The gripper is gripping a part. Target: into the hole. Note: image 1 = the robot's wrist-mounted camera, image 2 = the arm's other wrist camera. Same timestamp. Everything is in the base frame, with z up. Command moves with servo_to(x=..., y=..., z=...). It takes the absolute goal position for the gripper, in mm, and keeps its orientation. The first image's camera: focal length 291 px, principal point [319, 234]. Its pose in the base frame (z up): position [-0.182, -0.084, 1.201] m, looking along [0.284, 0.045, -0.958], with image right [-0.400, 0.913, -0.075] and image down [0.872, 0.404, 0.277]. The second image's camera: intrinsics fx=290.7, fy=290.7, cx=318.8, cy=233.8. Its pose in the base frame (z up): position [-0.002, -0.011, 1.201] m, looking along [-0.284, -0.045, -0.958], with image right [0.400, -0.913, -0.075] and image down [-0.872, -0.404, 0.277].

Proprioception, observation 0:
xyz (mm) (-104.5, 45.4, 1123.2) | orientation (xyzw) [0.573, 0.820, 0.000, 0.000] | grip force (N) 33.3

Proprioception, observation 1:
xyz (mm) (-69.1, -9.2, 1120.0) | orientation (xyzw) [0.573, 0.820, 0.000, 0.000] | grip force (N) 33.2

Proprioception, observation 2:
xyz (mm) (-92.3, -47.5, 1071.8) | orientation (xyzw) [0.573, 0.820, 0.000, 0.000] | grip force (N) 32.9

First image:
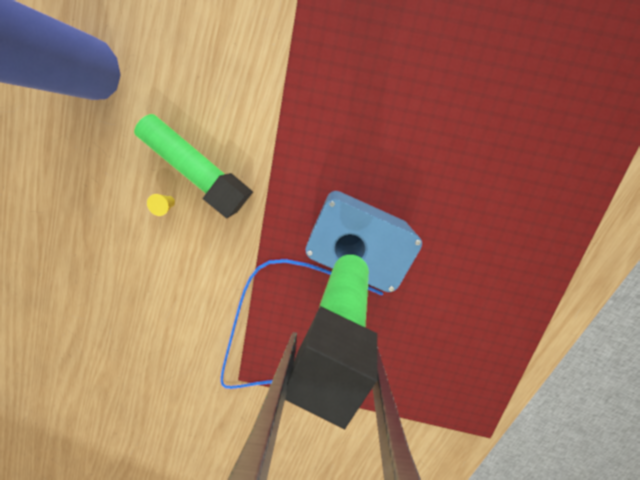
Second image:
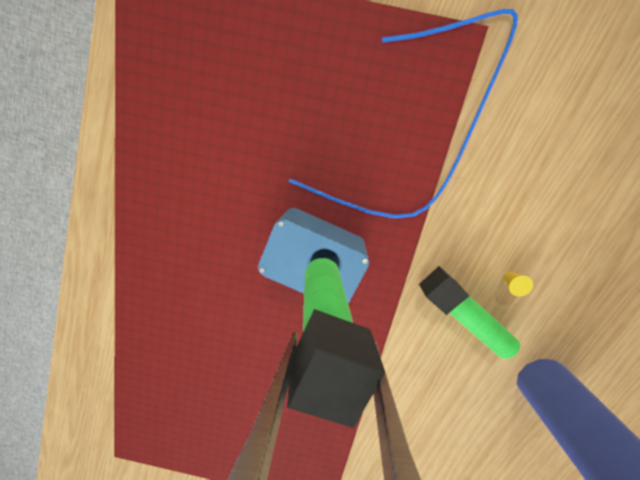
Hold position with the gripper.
servo_to(x=-92.3, y=-47.5, z=1071.8)
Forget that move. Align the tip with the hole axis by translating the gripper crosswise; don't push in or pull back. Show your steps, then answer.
Now at (-92.3, -47.5, 1071.8)
Move by (-5.1, -2.2, 0.0)
x: -92.3 - 5.1 = -97.4
y: -47.5 - 2.2 = -49.7
z: 1071.8 + 0.0 = 1071.8
Answer: servo_to(x=-97.4, y=-49.7, z=1071.8)
